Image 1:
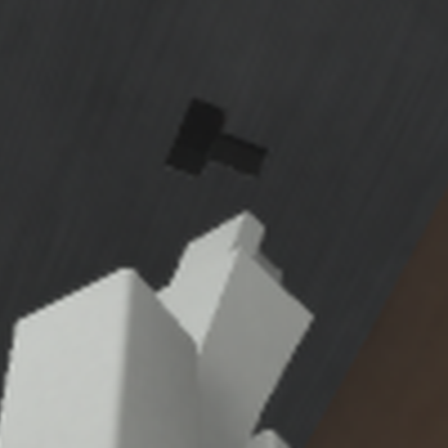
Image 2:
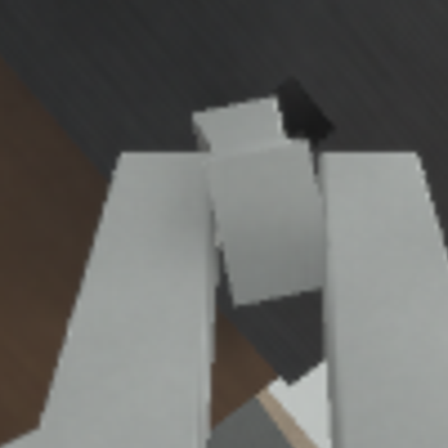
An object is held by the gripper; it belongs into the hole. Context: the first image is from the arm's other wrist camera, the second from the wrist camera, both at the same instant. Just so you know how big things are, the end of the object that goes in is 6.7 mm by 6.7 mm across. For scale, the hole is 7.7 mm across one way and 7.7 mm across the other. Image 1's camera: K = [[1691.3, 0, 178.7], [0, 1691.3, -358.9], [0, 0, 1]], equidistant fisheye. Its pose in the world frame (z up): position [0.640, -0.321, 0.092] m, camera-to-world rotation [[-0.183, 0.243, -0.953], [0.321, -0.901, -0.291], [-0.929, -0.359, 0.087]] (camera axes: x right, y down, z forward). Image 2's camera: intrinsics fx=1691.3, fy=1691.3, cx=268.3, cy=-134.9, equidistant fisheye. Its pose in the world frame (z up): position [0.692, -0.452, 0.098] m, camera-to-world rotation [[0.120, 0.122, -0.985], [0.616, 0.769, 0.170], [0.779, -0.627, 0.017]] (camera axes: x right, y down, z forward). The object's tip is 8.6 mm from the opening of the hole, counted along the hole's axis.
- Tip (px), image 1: [245, 252]
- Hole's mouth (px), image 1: [221, 148]
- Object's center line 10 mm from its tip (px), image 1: [213, 334]
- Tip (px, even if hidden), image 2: [241, 153]
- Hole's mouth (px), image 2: [286, 125]
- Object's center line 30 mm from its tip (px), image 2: [262, 203]
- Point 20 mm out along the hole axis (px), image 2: [308, 174]
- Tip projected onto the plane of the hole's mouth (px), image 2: [235, 133]
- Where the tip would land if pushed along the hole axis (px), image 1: [262, 193]

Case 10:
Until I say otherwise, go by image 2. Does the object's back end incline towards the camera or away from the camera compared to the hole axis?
Towards

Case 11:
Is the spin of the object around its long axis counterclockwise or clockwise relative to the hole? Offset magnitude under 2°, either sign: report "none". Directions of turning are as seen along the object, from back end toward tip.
Clockwise

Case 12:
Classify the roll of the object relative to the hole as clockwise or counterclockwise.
Clockwise

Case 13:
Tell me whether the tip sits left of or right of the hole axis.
Left

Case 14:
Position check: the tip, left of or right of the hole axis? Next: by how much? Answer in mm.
Left, 5.4 mm
